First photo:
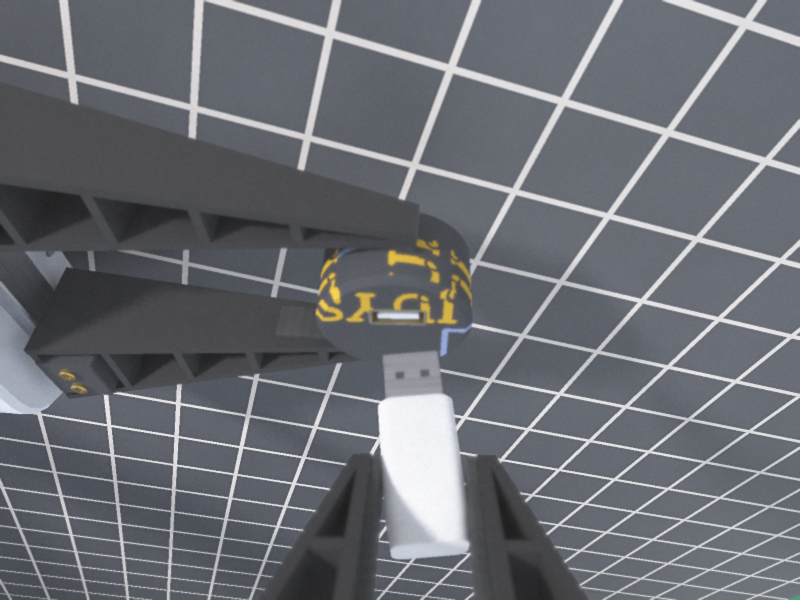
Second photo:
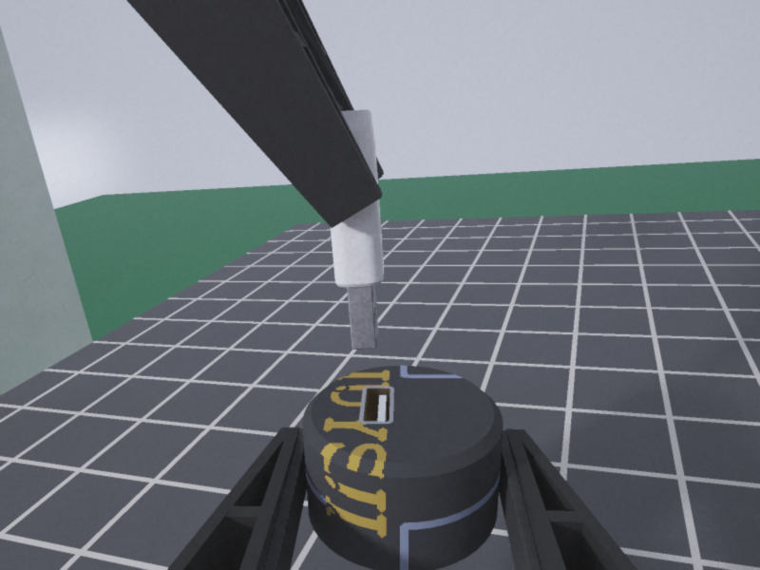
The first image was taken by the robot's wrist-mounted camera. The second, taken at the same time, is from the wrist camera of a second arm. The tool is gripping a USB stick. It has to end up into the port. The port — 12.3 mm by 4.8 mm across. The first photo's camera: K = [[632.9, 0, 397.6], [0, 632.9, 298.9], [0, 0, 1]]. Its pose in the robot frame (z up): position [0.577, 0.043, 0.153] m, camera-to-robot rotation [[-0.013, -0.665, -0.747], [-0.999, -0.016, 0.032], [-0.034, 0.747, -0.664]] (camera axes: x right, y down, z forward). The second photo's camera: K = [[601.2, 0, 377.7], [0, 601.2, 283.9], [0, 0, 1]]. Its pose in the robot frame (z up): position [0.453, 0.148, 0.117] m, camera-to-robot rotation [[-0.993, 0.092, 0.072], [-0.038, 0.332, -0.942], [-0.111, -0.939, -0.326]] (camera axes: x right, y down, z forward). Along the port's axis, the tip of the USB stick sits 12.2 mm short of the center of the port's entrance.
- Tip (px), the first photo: (410, 357)
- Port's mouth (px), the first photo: (397, 317)
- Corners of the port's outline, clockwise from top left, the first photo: (371, 311), (424, 312), (423, 323), (372, 322)
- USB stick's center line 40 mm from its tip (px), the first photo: (429, 541)
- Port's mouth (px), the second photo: (377, 404)
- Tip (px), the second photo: (365, 339)
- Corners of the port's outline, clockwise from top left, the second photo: (366, 388), (390, 388), (389, 421), (362, 421)
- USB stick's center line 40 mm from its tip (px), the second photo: (348, 121)
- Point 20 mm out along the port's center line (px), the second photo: (375, 307)
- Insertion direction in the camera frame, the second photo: [0.01, 0.94, 0.33]
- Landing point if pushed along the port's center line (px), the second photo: (367, 395)
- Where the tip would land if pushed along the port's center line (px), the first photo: (411, 312)
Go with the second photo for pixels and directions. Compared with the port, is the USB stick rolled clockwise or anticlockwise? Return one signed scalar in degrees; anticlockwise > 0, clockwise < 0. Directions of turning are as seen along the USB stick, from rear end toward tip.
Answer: +1
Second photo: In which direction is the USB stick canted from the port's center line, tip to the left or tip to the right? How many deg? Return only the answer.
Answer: Right, 3°
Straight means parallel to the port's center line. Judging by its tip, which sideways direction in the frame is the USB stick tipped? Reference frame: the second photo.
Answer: Right
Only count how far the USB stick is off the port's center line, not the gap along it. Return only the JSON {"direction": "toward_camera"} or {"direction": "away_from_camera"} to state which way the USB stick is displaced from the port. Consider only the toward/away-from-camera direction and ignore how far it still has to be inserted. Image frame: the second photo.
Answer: {"direction": "away_from_camera"}
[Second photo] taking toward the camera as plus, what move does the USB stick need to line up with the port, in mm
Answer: +3.3 mm
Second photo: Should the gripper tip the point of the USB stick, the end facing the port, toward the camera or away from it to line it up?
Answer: Away from it
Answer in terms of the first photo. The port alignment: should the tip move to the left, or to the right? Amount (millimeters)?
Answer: Left, 3.1 mm
